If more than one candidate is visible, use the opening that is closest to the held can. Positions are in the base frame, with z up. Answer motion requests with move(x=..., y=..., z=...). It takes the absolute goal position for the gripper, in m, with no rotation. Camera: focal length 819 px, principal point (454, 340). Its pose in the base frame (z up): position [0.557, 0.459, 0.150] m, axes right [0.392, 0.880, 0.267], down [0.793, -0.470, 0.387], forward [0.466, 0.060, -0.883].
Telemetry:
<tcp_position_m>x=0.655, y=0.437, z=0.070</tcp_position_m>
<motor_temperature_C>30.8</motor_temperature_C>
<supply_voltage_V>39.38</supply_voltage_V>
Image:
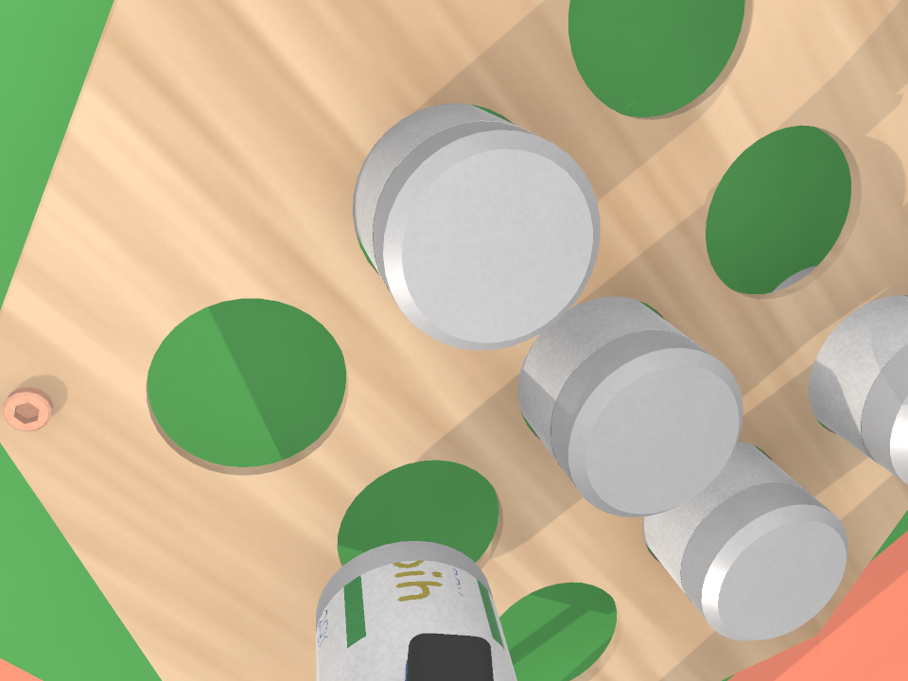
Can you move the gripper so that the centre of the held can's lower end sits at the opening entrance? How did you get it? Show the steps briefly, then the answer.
Now at x=0.655, y=0.437, z=0.070
Move by x=-0.003, y=0.008, z=-0.010
x: 0.655 - 0.003 = 0.652
y: 0.437 + 0.008 = 0.445
z: 0.070 - 0.010 = 0.060
Final answer: move(x=0.652, y=0.445, z=0.060)
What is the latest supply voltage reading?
39.38 V
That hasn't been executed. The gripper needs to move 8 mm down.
move(x=0.655, y=0.437, z=0.062)
